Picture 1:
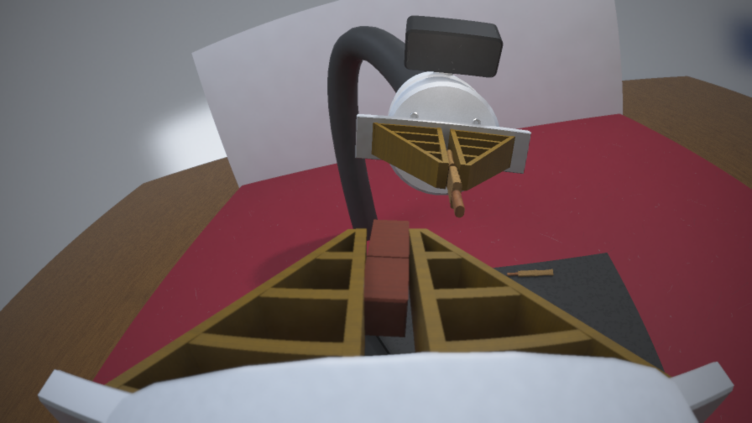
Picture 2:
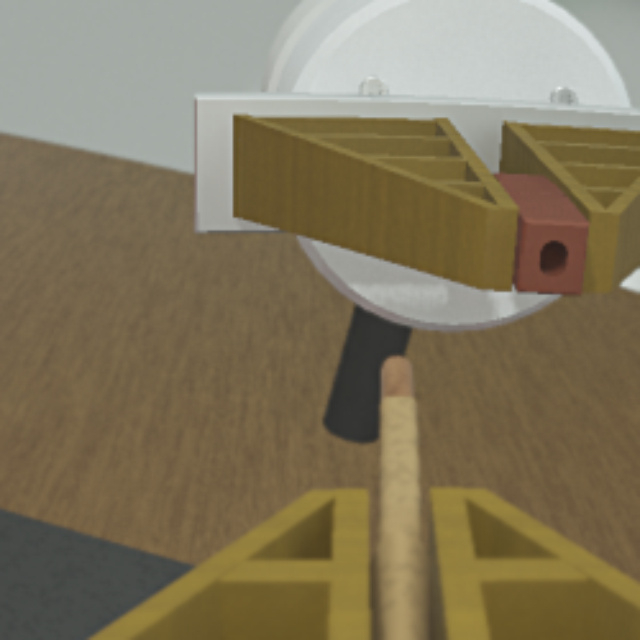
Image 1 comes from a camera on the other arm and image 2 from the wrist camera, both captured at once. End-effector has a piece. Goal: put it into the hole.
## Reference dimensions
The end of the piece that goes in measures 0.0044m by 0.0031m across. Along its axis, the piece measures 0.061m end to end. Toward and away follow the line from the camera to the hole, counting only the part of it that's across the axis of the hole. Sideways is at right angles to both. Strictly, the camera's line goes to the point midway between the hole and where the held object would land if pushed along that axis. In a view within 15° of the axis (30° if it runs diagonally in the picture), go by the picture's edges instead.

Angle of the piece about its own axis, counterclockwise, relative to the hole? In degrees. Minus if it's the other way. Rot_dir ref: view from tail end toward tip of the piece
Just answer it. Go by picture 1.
3
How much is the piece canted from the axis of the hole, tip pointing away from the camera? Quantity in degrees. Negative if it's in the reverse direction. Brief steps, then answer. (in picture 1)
Tip at [459, 211]
50 mm back along its center line: [449, 168]
If it were straight, that would be at [445, 159]
The difference has a component of 8.4 px farther from the camera
At about 2.1 px/mm, that's 8.4 / 2.1 = 4.0 mm
Its tail end leans asin(4.0 / 50) = 5° that way, so its tip points closer to the camera
So: -5
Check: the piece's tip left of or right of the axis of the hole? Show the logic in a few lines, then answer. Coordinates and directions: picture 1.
Tip at [459, 211], hole at [391, 236]
Gap along the axis ≈ 26.1 mm
Pushed straight in, it lands at [471, 258]
Its miss has a component of 78.4 px right
Scale that way ≈ 4.0 px/mm
Offset = 78.4 / 4.0 = 19.6 mm
So: Right
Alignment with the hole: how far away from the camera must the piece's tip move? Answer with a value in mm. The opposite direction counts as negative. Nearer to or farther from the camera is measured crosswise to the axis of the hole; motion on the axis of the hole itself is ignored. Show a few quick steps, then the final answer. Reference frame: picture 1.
Picture 1: tip at [459, 211], hole at [391, 236]
Picture 2: tip at [397, 374], hole at [553, 258]
Let g be the gap along the axis, d the offset away from picture 1's camera, and s the offset to the right in picture 1
s ≈ 19.6 mm
In picture 1 it looks 9.8 mm out along the axis: 0.52 g - 0.83 d + 0.18 s = 9.8
In picture 2 it looks 1.2 mm out along the axis: 0.34 g + 0.65 d - 0.68 s = 1.2
Solving: g = 26.0 mm, d = 8.7 mm
So: -8.7
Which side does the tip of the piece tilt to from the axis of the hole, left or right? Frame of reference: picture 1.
Left
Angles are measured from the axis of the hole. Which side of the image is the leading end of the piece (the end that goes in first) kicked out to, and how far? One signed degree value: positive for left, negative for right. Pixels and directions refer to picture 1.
2°
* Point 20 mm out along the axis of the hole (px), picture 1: [394, 201]
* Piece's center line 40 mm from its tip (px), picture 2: [400, 623]
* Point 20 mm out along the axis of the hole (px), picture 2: [587, 311]
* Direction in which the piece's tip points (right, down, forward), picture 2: [0.03, -0.52, 0.85]
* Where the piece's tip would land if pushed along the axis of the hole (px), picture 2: [386, 295]
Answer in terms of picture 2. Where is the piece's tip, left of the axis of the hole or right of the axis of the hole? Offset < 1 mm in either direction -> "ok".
Left
